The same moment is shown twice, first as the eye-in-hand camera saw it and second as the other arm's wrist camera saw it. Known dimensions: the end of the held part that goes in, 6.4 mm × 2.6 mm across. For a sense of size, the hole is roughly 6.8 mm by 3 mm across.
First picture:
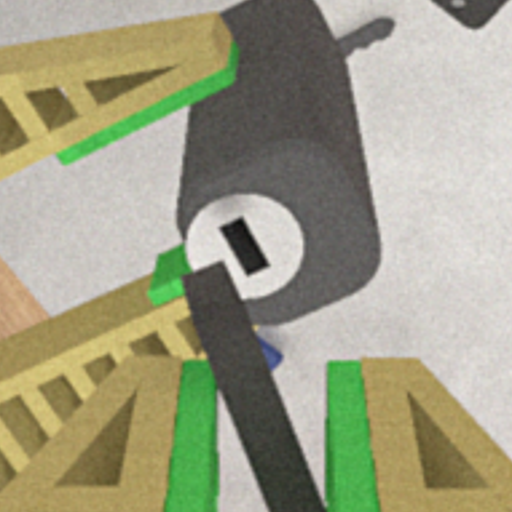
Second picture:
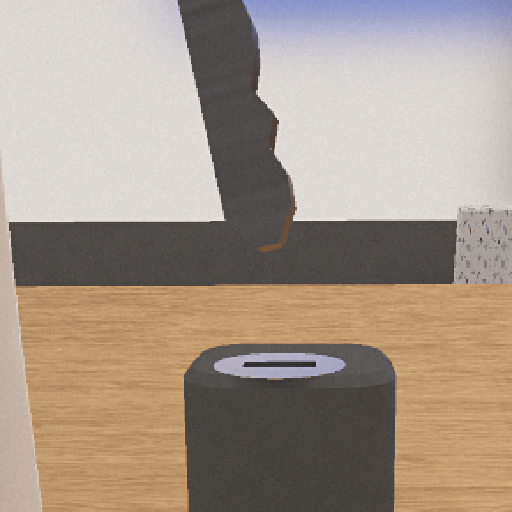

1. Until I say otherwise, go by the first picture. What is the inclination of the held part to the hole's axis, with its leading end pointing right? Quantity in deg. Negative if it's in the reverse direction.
-6

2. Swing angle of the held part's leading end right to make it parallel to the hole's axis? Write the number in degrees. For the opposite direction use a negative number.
6

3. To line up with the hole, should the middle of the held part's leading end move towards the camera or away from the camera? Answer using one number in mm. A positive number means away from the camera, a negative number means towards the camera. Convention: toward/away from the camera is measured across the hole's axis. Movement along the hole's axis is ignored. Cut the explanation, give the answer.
-0.8

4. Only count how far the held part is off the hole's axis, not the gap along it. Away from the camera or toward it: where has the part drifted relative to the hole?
Away from it

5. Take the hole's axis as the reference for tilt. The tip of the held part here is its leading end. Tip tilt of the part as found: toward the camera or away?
As found, the tip is tilted 17° away from the camera.

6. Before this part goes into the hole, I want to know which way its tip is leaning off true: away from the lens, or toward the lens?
Away from the lens

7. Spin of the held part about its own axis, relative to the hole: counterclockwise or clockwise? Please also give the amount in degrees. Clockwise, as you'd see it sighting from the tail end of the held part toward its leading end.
7° clockwise

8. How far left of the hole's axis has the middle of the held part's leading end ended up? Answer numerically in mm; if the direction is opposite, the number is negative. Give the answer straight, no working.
2.6

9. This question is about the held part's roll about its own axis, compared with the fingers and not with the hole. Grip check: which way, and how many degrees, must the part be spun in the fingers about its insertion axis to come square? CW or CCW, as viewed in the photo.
CW 21°
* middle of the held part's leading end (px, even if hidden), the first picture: (217, 302)
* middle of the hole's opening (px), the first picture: (244, 246)
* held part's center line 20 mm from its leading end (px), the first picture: (235, 352)
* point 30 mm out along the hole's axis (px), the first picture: (242, 402)
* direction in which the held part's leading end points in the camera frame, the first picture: [-0.09, -0.09, 0.99]
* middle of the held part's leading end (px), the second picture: (270, 247)
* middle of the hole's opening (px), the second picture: (279, 364)
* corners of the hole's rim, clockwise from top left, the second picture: (244, 362), (315, 361), (315, 367), (241, 368)
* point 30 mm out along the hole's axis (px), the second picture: (275, 20)
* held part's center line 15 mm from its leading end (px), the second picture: (234, 80)
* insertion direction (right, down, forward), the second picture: [0.01, 0.97, 0.25]
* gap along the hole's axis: 11.0 mm
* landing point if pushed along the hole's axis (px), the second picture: (272, 370)
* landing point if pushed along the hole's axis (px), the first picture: (219, 252)
